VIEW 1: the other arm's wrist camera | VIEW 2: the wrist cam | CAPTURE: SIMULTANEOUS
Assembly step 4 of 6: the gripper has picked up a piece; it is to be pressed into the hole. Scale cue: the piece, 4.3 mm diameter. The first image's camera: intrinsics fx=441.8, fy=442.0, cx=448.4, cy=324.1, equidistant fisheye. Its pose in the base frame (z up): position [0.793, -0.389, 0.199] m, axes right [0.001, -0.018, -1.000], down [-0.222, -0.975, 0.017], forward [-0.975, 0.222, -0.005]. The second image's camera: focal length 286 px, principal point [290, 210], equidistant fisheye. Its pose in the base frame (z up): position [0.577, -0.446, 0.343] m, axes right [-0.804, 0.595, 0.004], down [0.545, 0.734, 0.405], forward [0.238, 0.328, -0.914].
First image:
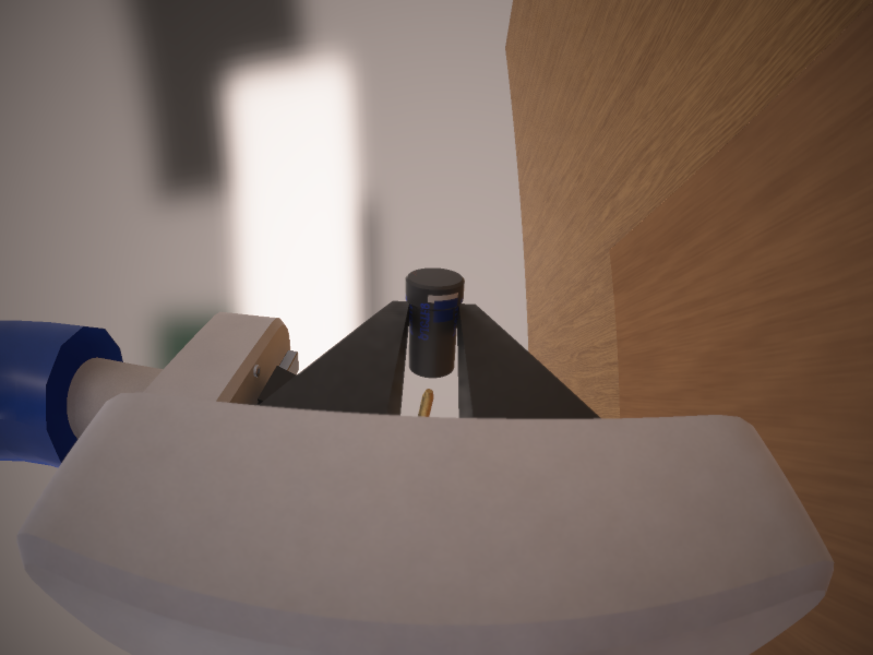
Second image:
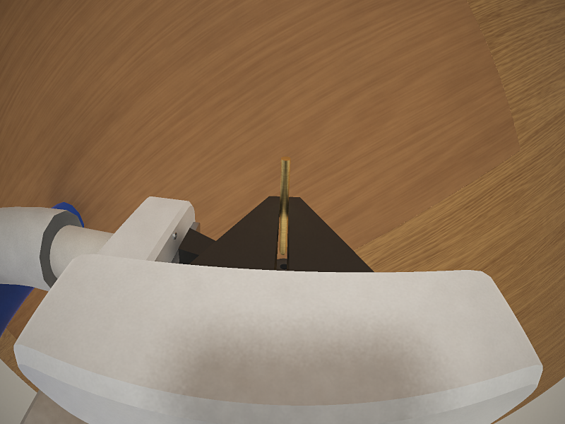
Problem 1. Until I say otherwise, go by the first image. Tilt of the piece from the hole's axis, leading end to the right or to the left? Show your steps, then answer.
Leading end at [429, 390]
10 mm back along its center line: [424, 412]
If it were straight, that would be at [428, 412]
The difference has a component of 4.2 px to the left
At about 2.65 px/mm, that's 4.2 / 2.65 = 1.6 mm
Its rear end leans asin(1.6 / 10) = 9° that way, so its leading end points to the right
=> right
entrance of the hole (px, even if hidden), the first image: [431, 365]
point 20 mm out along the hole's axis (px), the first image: [429, 410]
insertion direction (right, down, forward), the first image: [0.05, -0.90, -0.44]
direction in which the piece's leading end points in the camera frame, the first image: [0.21, -0.88, -0.42]
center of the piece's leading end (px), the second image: [282, 253]
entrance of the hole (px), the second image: [284, 266]
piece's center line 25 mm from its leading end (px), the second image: [283, 219]
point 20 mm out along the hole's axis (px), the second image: [285, 238]
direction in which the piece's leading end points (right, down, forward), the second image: [-0.04, 0.80, 0.60]
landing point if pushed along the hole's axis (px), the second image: [282, 267]
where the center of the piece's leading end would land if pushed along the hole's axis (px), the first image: [430, 367]
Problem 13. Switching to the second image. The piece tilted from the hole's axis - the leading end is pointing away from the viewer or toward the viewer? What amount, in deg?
9 degrees away
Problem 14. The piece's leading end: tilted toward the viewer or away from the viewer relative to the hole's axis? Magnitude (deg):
9 degrees away
